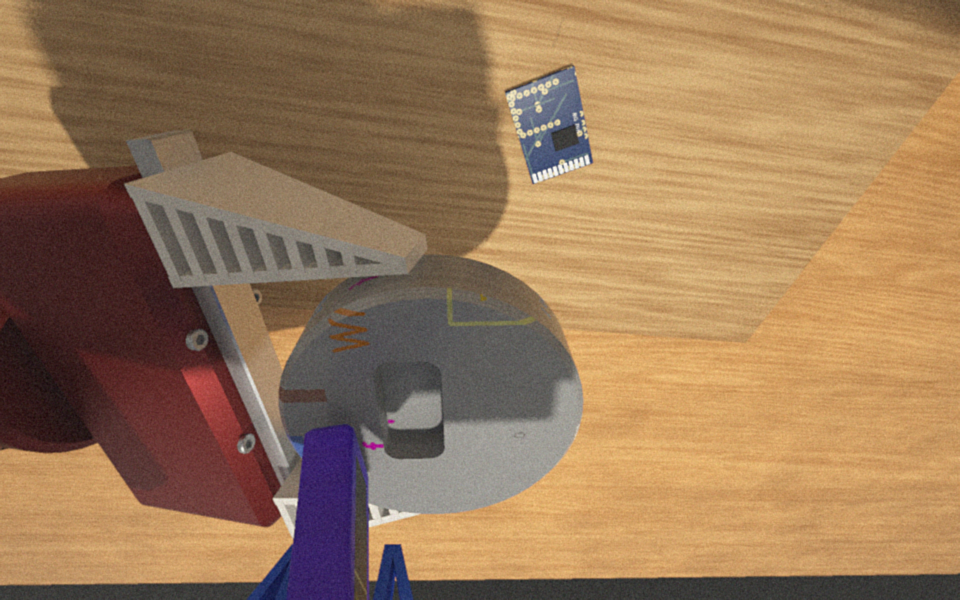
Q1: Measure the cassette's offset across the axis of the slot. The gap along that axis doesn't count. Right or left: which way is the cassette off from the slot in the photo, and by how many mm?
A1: Left, 13.1 mm
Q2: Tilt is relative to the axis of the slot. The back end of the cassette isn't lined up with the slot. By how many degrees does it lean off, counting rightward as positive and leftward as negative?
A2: +11.7°
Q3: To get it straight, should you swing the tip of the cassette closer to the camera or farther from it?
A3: farther
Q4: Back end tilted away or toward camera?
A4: away
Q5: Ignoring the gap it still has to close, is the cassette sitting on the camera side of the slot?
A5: No
